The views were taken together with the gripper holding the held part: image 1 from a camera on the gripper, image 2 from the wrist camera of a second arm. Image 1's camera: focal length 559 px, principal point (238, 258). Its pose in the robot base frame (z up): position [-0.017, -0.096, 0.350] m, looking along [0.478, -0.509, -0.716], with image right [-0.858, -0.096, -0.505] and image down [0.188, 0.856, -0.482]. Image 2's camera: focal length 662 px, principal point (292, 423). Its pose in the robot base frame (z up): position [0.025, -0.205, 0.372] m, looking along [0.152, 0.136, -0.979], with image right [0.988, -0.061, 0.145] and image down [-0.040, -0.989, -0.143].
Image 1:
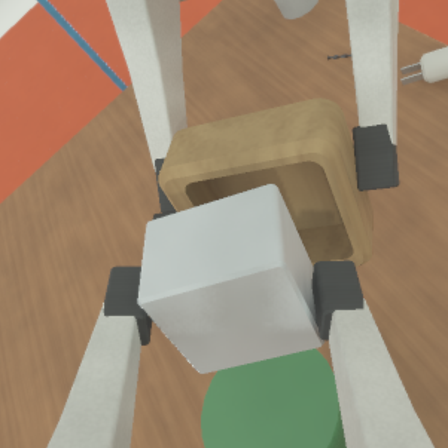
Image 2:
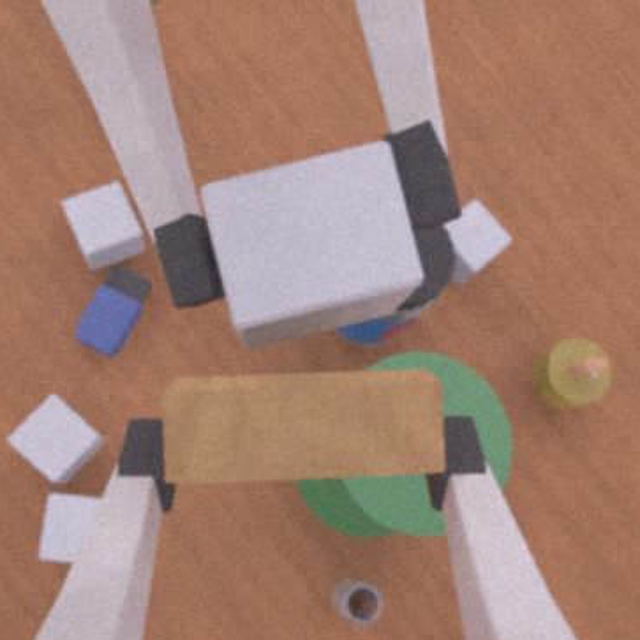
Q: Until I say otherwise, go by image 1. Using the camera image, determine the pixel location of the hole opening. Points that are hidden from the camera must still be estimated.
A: (271, 222)

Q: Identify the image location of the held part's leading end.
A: (233, 245)

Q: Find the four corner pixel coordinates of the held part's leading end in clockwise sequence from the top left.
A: (148, 222), (272, 183), (310, 267), (202, 296)

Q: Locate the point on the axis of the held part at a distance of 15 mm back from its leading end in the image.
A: (235, 292)

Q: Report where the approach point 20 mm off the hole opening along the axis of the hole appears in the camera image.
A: (260, 283)

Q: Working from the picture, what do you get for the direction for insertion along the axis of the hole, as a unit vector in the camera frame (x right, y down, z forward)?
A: [0.17, -0.78, 0.61]

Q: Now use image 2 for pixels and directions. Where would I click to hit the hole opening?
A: (290, 380)

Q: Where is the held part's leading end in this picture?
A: (324, 320)

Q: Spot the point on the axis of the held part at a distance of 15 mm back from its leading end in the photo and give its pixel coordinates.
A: (305, 244)

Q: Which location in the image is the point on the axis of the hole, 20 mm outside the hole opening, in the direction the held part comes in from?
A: (286, 279)

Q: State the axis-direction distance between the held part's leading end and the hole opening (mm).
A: 10.9 mm

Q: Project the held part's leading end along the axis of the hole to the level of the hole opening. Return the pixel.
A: (327, 378)

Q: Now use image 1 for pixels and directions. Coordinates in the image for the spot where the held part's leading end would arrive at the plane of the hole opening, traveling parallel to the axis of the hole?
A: (240, 214)

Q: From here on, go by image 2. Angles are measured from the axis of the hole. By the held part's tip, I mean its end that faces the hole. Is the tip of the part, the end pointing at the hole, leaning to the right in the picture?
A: Yes

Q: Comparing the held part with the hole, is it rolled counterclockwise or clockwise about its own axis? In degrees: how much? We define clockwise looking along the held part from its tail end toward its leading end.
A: clockwise, 1 degree

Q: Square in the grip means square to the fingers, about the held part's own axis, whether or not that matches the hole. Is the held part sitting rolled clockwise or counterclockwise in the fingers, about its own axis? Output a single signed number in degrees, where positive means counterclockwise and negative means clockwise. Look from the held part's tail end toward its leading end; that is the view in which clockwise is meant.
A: 21

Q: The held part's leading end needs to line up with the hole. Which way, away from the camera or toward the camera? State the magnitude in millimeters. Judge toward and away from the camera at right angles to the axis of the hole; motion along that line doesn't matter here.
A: away, 4.3 mm

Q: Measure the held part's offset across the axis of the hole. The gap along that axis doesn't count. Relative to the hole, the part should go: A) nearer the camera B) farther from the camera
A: B

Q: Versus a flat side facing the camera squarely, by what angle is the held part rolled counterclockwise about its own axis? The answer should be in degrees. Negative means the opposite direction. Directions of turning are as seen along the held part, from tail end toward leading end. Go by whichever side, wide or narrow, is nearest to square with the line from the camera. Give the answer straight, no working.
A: 6

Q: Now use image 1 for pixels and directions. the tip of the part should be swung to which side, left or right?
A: right

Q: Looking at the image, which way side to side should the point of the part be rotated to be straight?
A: Right

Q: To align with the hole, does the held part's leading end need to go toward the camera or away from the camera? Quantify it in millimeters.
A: away, 0.9 mm
